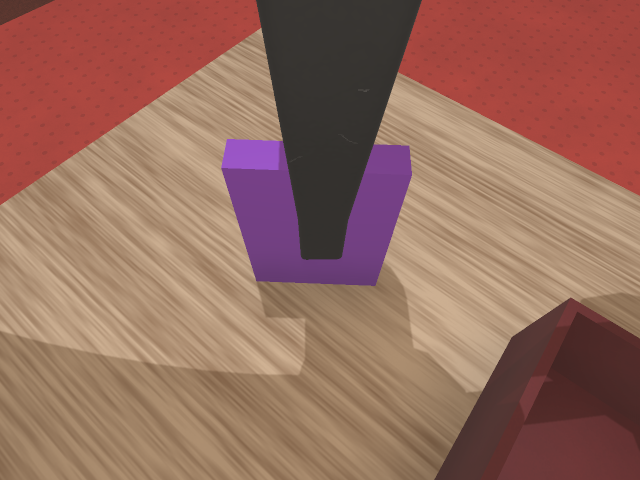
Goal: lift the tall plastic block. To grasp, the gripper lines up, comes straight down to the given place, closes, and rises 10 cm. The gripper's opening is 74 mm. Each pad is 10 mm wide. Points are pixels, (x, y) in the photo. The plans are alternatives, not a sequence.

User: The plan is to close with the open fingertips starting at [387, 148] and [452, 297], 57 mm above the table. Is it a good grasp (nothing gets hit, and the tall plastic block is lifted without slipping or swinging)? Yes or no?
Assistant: No

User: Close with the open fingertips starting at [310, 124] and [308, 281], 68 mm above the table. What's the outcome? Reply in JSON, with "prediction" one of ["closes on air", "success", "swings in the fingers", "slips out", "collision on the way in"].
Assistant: {"prediction": "success"}
